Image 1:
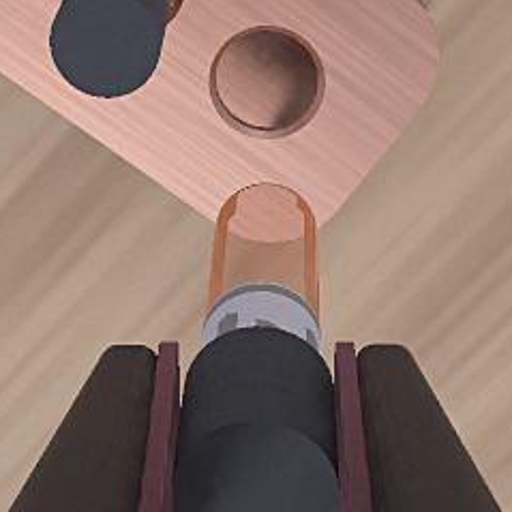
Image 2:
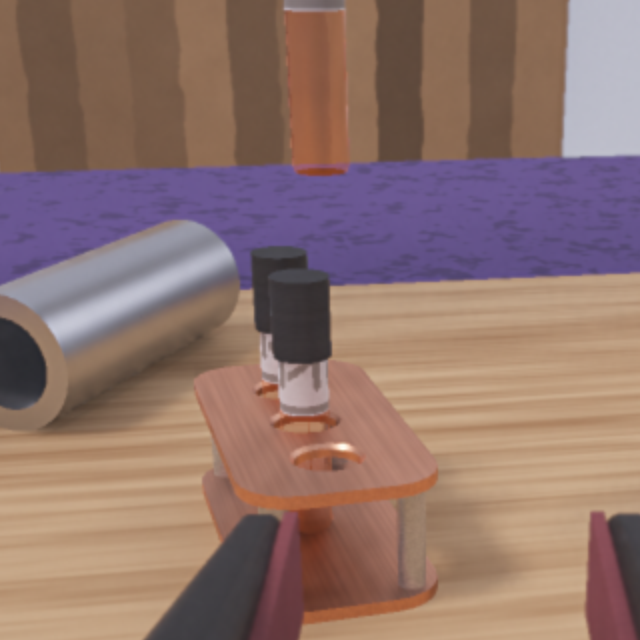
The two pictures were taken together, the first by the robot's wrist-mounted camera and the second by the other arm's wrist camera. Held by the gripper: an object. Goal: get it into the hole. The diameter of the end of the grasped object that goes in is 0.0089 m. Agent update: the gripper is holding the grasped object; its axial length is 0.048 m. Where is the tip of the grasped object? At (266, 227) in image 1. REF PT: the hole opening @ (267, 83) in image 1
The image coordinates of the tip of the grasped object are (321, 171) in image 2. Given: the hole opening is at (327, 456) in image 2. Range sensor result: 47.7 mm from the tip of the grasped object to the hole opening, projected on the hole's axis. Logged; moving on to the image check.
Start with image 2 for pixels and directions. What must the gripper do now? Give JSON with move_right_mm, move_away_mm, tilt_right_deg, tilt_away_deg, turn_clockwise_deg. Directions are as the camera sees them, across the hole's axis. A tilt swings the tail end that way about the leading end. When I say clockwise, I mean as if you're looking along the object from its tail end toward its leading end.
{"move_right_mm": -0.6, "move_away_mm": -0.5, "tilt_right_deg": 0, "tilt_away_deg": -1, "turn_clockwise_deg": 0}
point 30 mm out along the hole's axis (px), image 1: (265, 170)
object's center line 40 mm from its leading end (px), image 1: (257, 437)
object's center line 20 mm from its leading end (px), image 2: (315, 34)
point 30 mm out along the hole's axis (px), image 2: (321, 284)
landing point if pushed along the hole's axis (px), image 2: (330, 455)
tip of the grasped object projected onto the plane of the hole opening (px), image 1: (268, 76)
